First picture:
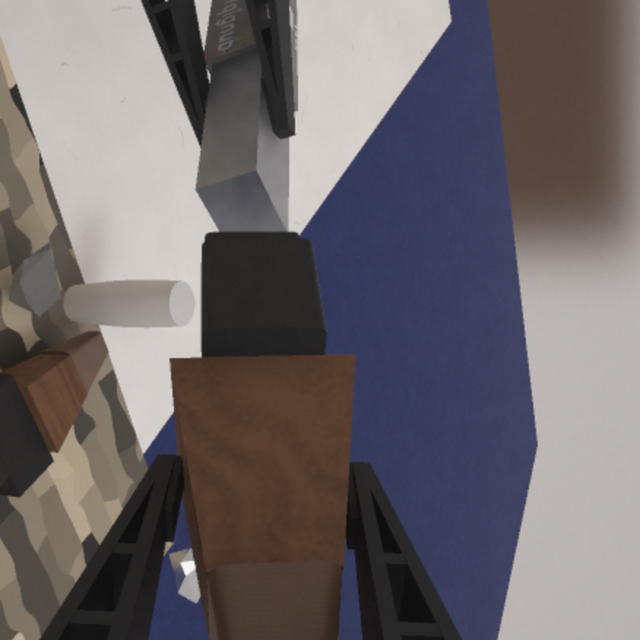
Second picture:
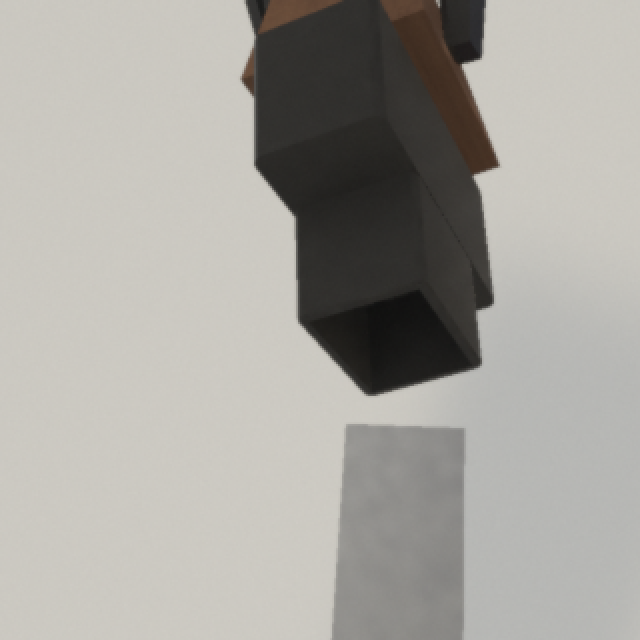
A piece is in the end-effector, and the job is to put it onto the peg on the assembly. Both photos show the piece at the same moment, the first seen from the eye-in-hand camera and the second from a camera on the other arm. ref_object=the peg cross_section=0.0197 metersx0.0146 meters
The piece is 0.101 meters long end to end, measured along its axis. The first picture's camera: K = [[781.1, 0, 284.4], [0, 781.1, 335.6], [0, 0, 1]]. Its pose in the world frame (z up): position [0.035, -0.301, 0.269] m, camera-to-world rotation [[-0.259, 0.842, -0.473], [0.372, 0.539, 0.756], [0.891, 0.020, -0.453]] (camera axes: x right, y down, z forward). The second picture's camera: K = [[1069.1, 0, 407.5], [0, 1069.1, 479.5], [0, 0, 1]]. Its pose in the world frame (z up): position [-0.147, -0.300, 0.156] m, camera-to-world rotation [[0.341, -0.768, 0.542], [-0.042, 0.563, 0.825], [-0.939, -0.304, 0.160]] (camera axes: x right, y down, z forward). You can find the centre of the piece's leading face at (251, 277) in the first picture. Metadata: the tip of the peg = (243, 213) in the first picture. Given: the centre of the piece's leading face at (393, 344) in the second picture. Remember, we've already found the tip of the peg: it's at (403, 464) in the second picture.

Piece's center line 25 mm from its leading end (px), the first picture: (256, 362)
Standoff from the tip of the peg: 20.2 mm
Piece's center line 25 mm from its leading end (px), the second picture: (384, 205)
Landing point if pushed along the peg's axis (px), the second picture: (388, 470)
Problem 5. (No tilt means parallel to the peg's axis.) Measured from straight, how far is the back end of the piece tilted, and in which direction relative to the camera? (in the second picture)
2°, toward the camera
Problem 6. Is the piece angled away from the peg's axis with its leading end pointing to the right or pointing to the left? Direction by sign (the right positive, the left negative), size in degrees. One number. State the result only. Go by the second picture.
6
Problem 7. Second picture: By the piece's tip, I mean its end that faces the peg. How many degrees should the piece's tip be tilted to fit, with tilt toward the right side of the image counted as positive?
-6°
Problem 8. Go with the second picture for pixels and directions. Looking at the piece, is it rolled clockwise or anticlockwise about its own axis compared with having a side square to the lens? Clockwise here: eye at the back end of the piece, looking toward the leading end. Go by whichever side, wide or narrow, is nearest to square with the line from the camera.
Clockwise
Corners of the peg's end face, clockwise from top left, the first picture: (195, 189), (256, 170), (288, 235), (231, 252)
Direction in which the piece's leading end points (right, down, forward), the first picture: [-0.07, -0.69, 0.72]
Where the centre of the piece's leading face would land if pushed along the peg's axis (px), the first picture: (254, 216)
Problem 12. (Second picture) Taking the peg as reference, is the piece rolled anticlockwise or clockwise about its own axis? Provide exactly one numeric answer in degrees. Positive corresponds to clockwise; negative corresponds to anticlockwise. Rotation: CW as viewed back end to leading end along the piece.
23
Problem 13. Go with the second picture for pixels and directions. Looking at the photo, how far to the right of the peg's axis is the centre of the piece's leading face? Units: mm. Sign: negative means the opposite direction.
-2.0
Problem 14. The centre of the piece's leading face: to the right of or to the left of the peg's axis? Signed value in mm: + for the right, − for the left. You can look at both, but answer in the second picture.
-2.0
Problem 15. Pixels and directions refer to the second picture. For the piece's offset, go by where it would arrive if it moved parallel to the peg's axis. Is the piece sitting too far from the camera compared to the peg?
Yes
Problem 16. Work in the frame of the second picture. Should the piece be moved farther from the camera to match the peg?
No
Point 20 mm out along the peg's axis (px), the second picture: (408, 338)
